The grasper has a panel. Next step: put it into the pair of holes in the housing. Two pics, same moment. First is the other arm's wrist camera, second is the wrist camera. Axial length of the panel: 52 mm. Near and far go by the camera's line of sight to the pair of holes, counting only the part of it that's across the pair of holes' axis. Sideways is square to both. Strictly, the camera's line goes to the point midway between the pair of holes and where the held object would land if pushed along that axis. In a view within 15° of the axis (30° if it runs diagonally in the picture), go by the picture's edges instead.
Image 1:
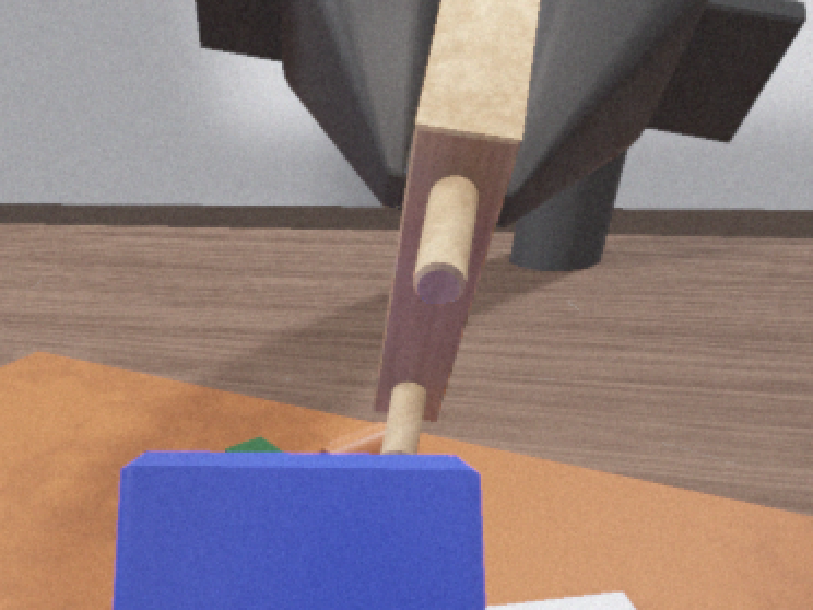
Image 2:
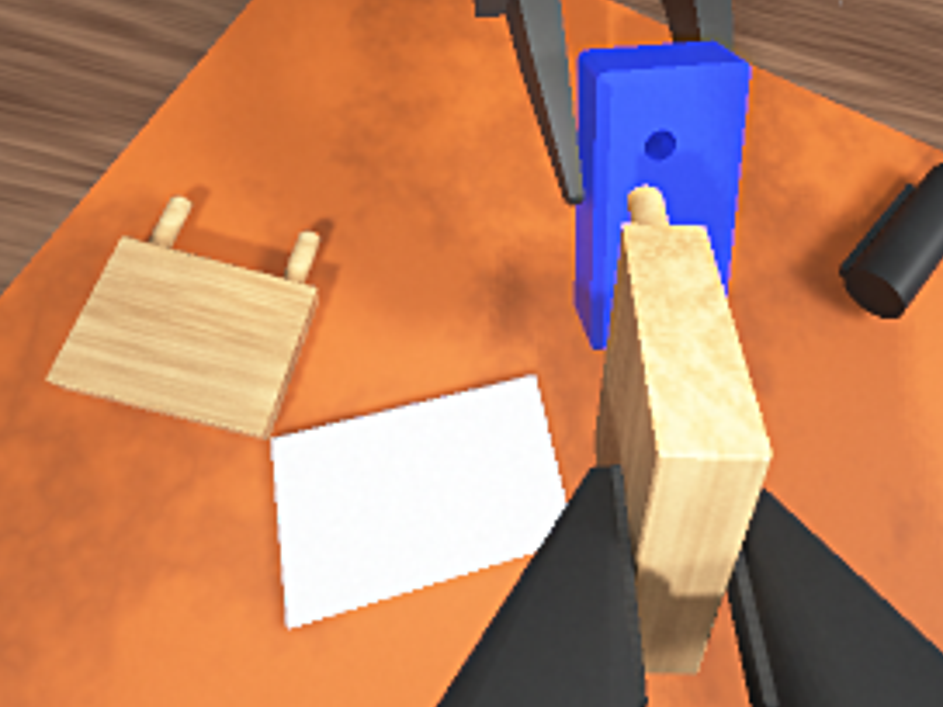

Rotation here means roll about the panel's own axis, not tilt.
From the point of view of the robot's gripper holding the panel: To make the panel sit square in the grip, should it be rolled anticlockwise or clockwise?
Anticlockwise
